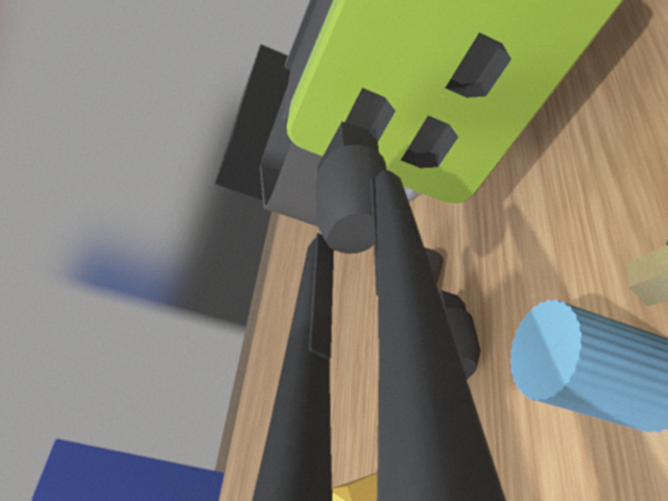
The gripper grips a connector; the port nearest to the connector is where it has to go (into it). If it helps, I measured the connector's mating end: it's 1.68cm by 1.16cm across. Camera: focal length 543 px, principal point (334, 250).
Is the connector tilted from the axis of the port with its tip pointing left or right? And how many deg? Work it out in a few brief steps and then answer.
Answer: Tip at (348, 149)
20 mm back along its center line: (352, 205)
If it were straight, that would be at (348, 194)
The difference has a component of 3.4 px right
At about 4.08 px/mm, that's 3.4 / 4.08 = 0.8 mm
Its tail end leans asin(0.8 / 20) = 2° that way, so its tip points left
So: left, 2 deg
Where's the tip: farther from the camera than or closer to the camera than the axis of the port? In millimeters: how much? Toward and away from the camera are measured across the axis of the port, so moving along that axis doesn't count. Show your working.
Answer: Tip at (348, 149), port at (368, 120)
Gap along the axis ≈ 19.6 mm
Pushed straight in, it lands at (348, 113)
Its miss has a component of 7.4 px closer to the camera
Scale that way ≈ 3.03 px/mm
Offset = 7.4 / 3.03 = 2.4 mm
So: closer, 2.4 mm
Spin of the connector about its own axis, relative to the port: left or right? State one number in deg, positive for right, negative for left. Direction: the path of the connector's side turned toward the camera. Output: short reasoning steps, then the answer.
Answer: Across its tip, its midline runs from (328, 143) to (368, 155)
Matched to the port, that would run from (329, 143) to (368, 155)
So it's rolled about 1° left
So: -1
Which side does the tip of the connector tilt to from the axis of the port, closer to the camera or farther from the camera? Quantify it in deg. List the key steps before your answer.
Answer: If it were straight, the connector would be seen about 32° from end-on
It's seen about 43° from end-on
Its tail end leans 43 - 32 = 11° farther from the camera, so its tip points closer to the camera
So: closer, 11 deg
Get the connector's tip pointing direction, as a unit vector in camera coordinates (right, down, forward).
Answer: [-0.03, -0.80, 0.60]
